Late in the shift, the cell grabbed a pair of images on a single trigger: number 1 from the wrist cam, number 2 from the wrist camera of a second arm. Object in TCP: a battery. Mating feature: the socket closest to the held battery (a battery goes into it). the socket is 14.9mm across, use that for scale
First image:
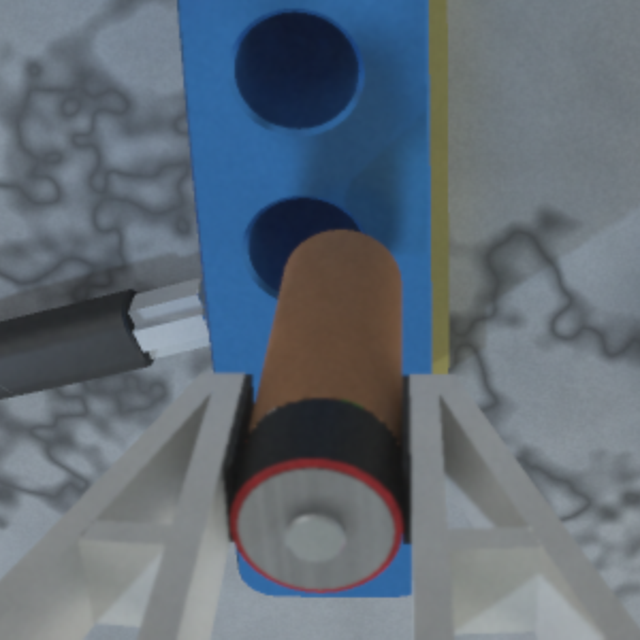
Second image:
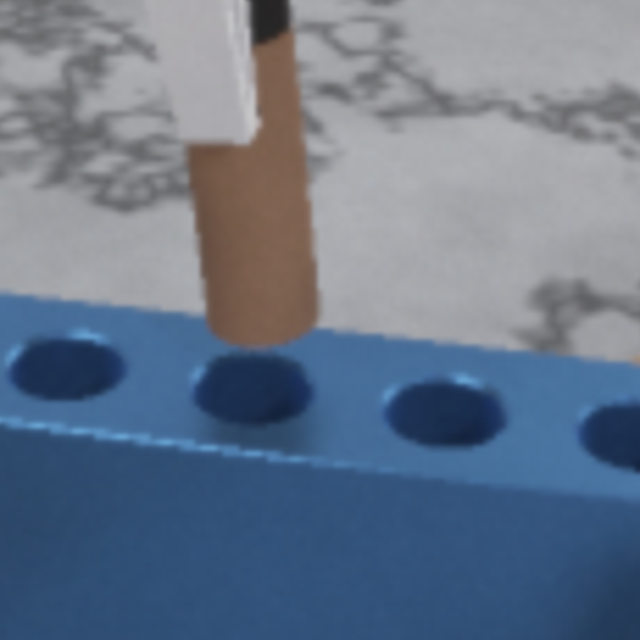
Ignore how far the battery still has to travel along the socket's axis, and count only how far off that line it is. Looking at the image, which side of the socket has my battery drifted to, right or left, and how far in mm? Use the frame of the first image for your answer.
Right, 4.9 mm
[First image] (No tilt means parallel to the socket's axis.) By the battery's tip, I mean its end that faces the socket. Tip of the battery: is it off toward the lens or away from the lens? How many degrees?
Away from the lens, 6°
